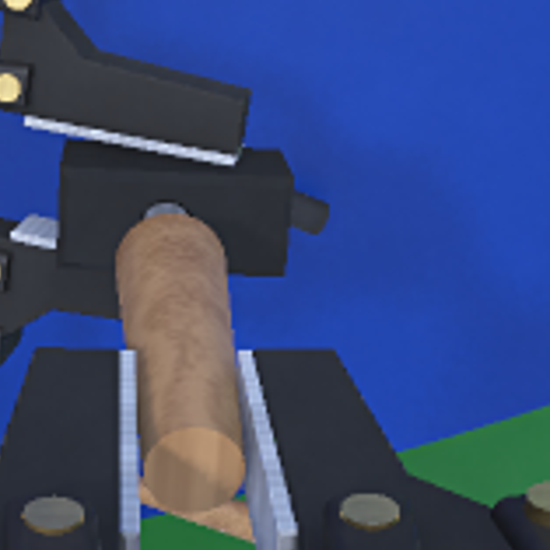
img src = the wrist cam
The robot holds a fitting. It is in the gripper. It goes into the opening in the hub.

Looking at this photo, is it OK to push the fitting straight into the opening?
Yes. It's lined up and straight, so slide it straight in.
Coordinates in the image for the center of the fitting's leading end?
(165, 225)
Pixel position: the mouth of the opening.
(166, 226)
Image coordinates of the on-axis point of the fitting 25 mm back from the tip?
(172, 286)
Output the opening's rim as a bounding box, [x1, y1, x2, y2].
[139, 201, 193, 251]
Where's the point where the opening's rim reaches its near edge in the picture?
(163, 201)
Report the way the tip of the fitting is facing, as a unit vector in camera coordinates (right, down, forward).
[-0.04, -0.19, 0.98]
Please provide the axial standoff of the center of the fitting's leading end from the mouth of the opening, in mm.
0.2
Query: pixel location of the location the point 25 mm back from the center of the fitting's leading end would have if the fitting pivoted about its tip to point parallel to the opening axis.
(172, 286)
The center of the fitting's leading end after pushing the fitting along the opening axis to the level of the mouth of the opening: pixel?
(165, 225)
